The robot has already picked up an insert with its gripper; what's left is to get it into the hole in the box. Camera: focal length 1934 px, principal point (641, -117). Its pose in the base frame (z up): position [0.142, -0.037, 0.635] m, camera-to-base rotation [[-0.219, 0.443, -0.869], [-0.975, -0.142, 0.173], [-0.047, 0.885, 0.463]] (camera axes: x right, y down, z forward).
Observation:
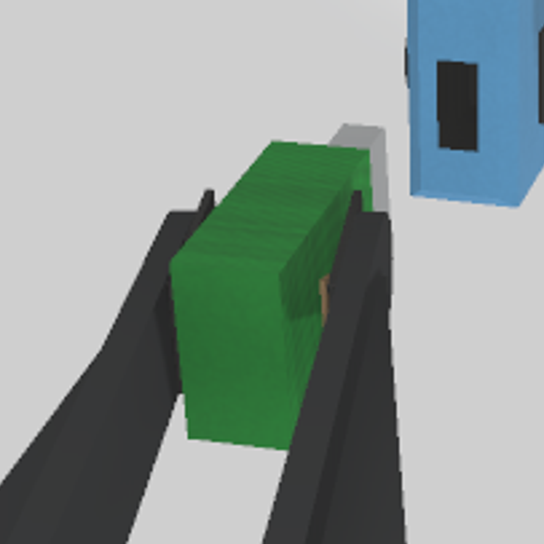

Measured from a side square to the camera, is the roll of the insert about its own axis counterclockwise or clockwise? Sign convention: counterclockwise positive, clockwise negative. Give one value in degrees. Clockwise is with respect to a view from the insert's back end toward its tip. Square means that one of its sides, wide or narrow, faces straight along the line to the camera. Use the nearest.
34

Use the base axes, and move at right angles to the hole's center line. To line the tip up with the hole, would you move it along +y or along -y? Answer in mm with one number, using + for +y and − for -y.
-4.5

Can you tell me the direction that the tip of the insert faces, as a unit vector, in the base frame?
[-0.99, 0.01, 0.13]

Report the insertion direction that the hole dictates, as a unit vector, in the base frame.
[-0.98, 0.00, 0.18]

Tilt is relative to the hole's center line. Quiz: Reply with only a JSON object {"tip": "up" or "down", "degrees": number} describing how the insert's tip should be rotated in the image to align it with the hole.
{"tip": "down", "degrees": 3}

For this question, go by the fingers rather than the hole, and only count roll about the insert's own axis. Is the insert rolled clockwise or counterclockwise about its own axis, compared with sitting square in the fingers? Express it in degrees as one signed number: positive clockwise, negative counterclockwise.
-1

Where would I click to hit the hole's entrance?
(457, 106)

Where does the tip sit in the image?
(368, 168)

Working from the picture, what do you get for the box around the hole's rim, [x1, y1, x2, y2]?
[436, 59, 478, 152]

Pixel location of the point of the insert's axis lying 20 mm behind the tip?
(300, 262)

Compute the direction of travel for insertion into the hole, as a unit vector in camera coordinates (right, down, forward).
[0.21, -0.28, 0.94]

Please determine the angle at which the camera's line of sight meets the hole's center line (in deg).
29

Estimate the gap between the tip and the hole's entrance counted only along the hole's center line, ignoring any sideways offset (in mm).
17.7

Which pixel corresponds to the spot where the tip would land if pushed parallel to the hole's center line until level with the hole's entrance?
(419, 104)
